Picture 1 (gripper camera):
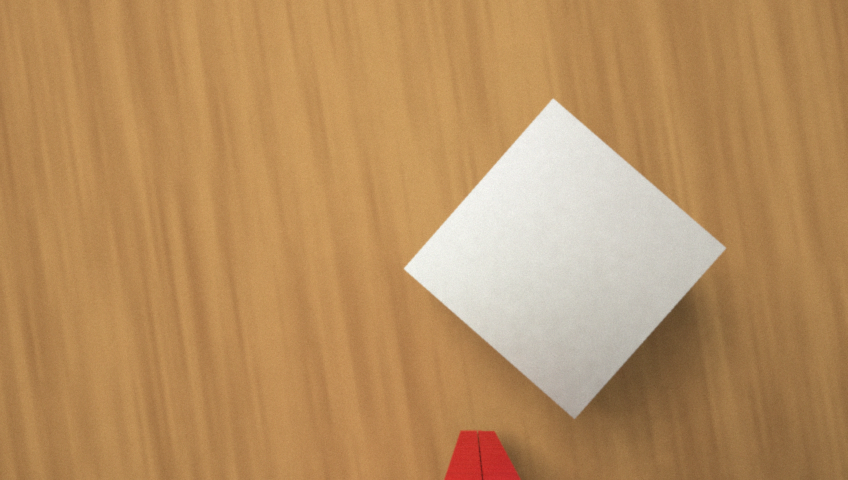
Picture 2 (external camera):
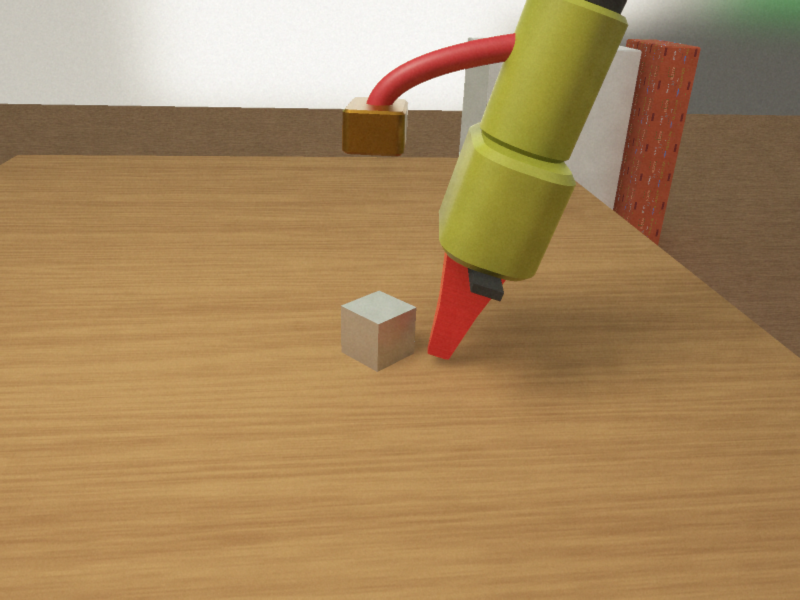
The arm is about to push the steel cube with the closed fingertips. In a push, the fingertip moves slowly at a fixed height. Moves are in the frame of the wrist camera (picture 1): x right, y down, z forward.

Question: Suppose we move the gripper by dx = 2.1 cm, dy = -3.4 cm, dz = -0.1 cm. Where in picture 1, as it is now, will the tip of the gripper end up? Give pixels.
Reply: [586, 290]

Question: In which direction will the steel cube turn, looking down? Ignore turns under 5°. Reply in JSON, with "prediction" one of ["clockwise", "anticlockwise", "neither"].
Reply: {"prediction": "anticlockwise"}
